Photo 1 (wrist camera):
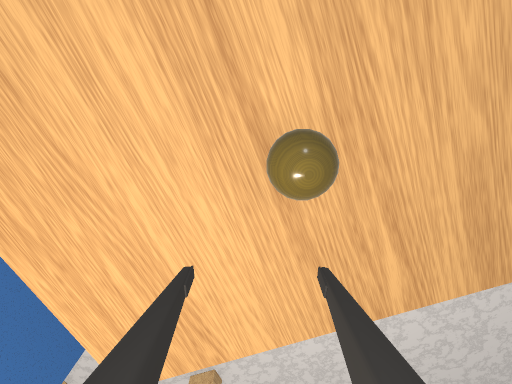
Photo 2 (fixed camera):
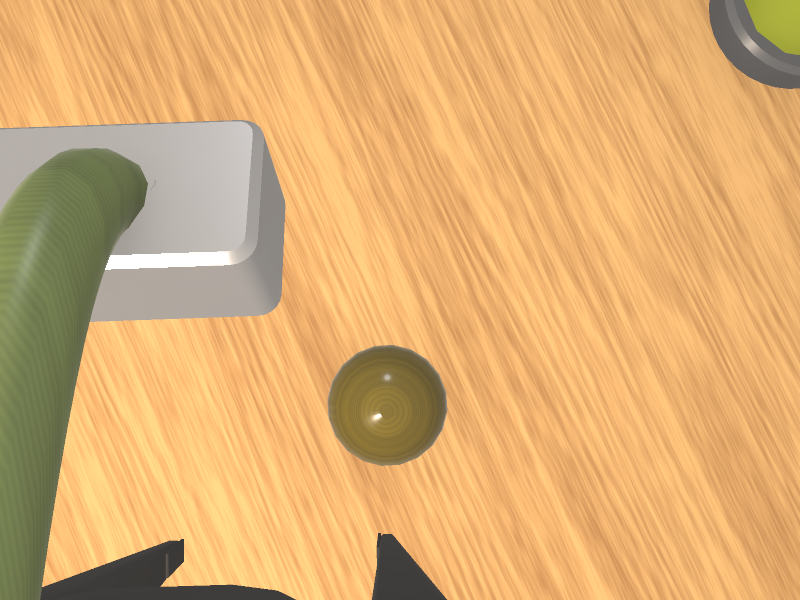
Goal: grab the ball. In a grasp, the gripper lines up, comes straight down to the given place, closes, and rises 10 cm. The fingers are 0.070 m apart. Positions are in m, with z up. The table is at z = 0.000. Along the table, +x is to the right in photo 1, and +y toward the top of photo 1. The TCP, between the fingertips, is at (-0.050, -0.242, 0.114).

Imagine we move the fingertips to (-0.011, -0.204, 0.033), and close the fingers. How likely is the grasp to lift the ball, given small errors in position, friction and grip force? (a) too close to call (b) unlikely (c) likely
c

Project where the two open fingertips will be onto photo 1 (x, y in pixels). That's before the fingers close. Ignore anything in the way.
(260, 167) and (346, 168)

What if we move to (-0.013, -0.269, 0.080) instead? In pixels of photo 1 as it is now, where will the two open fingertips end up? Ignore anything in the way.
(258, 271) and (354, 272)

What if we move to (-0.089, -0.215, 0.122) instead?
(107, 236) and (248, 237)

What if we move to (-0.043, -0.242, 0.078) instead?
(216, 237) and (315, 238)

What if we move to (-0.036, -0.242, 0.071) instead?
(227, 232) and (323, 233)

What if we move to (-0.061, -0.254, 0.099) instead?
(184, 271) and (294, 271)

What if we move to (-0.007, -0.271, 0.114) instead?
(268, 309) and (384, 310)

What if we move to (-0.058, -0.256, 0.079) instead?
(196, 254) and (294, 255)

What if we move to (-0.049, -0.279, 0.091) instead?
(208, 292) and (306, 293)
